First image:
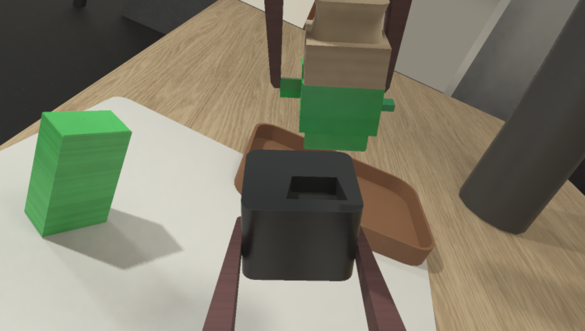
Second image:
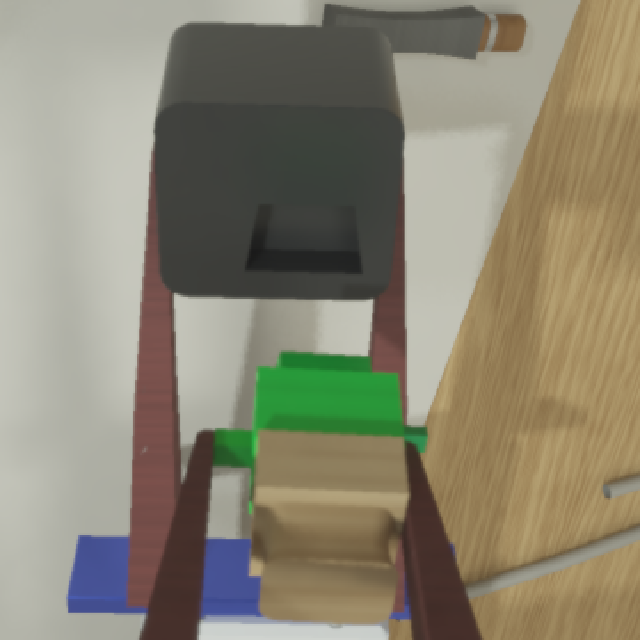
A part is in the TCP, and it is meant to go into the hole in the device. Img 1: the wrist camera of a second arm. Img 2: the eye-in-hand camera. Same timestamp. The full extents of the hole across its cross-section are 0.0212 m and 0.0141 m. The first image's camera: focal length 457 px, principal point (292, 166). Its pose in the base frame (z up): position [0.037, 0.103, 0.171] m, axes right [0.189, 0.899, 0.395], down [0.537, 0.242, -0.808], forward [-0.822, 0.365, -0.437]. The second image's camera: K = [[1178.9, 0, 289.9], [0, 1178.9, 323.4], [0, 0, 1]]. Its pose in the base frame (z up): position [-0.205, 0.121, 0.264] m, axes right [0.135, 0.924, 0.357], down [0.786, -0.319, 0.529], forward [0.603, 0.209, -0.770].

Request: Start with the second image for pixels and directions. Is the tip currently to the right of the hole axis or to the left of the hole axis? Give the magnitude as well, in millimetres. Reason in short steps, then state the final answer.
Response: Tip at (321, 378), hole at (305, 239)
Gap along the axis ≈ 25.4 mm
Pushed straight in, it lands at (318, 288)
Its miss has a component of 12.1 px to the right
Scale that way ≈ 5.57 px/mm
Offset = 12.1 / 5.57 = 2.2 mm
=> Right, 2.2 mm

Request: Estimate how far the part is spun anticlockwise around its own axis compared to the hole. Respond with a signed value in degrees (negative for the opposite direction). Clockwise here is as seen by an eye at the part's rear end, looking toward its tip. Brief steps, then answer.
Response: Across its tip, its midline runs from (269, 375) to (373, 381)
Matched to the hole, that would run from (269, 377) to (373, 379)
So it's rolled about 2° clockwise
=> -2

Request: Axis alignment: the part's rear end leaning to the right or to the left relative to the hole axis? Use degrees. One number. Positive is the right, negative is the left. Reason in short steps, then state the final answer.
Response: Tip at (321, 378)
30 mm back along its center line: (325, 518)
If it were straight, that would be at (326, 512)
The difference has a component of 0.9 px to the left
At about 6.89 px/mm, that's 0.9 / 6.89 = 0.1 mm
Its rear end leans asin(0.1 / 30) = 0° that way
=> 0

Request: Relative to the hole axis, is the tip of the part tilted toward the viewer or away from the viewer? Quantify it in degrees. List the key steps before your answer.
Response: Tip at (321, 378)
30 mm back along its center line: (325, 518)
If it were straight, that would be at (326, 512)
The difference has a component of 6.8 px away from the viewer
At about 4.78 px/mm, that's 6.8 / 4.78 = 1.4 mm
Its rear end leans asin(1.4 / 30) = 3° that way, so its tip points toward the viewer
=> Toward, 3 degrees

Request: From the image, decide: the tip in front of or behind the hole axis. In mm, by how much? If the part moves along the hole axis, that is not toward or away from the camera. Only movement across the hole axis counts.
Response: Behind, 10.7 mm

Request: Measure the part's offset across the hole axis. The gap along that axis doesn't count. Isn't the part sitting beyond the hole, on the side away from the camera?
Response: Yes
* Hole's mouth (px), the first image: (315, 187)
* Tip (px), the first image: (333, 140)
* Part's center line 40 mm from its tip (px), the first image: (349, 7)
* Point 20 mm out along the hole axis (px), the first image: (320, 138)
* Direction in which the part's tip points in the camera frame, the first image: [-0.05, 0.81, 0.58]
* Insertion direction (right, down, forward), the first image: [-0.05, 0.84, 0.54]
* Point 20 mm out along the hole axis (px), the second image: (306, 307)
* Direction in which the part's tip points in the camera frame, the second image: [0.00, -0.65, 0.76]
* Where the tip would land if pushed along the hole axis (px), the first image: (326, 206)
